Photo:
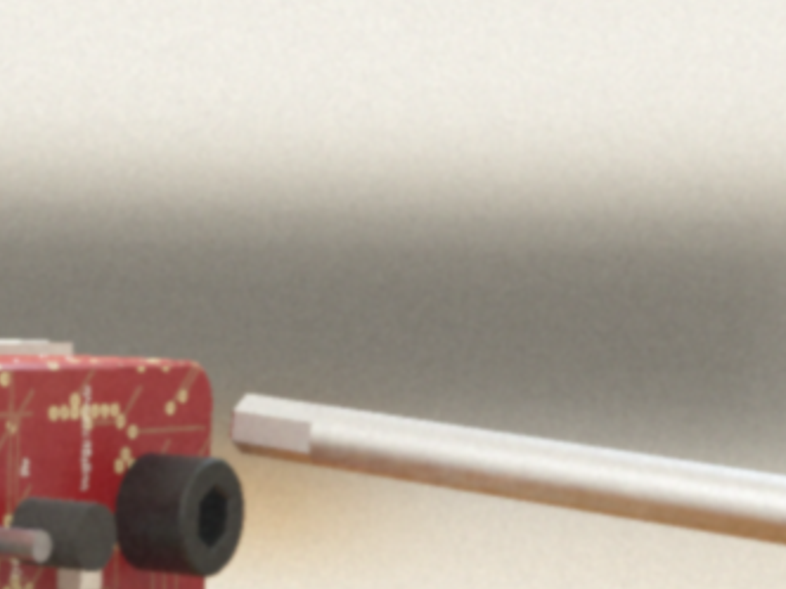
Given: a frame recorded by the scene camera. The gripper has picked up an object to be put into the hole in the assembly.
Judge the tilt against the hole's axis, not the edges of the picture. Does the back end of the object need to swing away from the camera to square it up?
No
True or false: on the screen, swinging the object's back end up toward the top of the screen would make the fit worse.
False
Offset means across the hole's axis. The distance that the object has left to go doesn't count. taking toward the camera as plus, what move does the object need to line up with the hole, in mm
+3 mm
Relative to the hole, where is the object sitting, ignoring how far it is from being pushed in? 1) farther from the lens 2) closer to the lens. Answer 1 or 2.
1
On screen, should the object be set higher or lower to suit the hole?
lower
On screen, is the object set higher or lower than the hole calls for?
higher
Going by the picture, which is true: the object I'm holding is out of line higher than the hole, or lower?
higher
